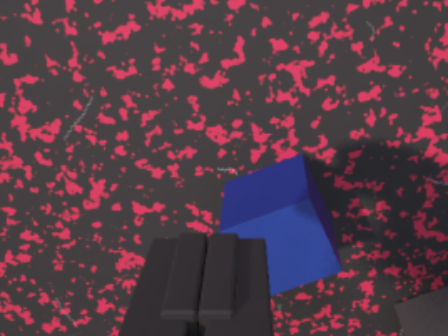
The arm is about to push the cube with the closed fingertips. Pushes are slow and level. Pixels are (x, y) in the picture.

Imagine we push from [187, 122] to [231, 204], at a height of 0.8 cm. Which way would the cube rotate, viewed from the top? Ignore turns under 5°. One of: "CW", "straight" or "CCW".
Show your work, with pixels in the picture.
In the picture, it goes mostly down.
The center of mass is at [280, 224]. Projected to the push's height, it's at [279, 213].
The push's line passes left of the center of mass.
Pushing down, left of the center of mass, turns it counterclockwise.
Answer: CCW
